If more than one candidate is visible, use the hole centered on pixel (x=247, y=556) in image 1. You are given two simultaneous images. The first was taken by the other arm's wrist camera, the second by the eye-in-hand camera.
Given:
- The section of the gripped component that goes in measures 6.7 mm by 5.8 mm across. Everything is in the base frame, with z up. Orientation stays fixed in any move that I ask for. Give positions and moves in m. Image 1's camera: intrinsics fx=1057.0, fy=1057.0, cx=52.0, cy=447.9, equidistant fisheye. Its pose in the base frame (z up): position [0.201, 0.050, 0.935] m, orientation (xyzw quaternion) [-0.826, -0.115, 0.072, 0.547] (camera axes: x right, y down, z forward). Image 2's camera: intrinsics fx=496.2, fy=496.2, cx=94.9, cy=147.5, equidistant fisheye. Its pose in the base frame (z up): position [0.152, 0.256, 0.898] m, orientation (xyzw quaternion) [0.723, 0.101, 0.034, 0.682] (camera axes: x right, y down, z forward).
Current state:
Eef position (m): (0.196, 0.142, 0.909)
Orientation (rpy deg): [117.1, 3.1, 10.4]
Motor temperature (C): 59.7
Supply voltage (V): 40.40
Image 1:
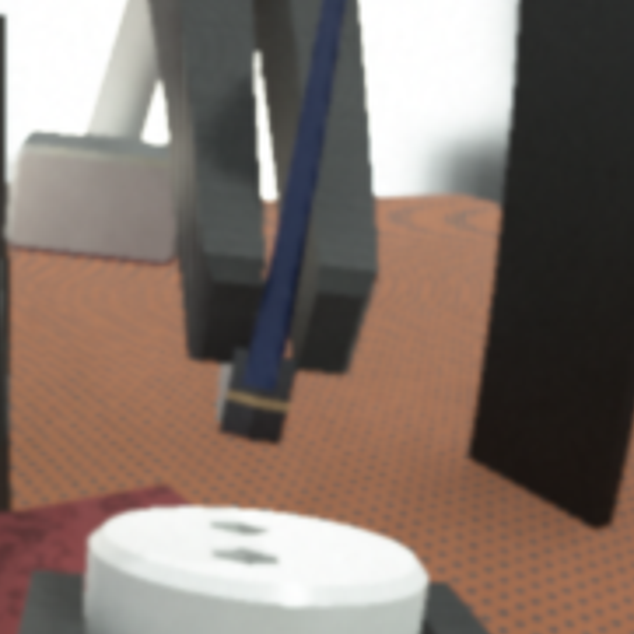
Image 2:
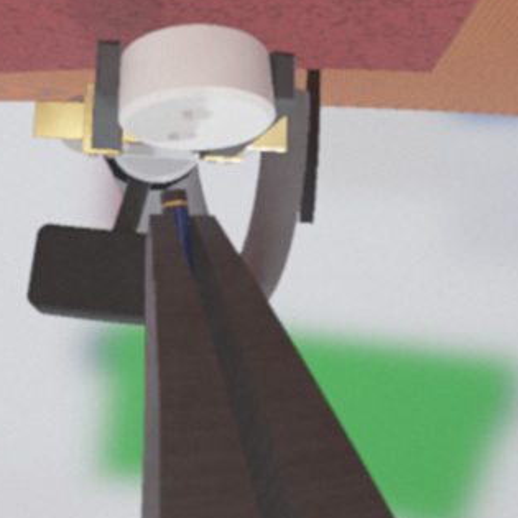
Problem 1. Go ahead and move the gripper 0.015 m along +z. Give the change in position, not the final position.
(0.000, 0.000, 0.015)
